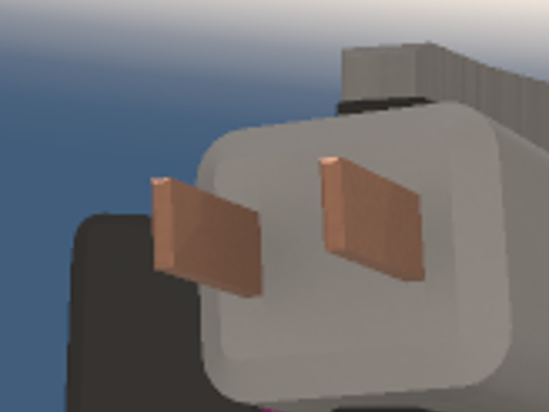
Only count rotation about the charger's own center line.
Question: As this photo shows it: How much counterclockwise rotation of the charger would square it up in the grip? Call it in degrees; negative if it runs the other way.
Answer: -4
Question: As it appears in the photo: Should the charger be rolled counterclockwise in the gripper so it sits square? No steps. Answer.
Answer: No
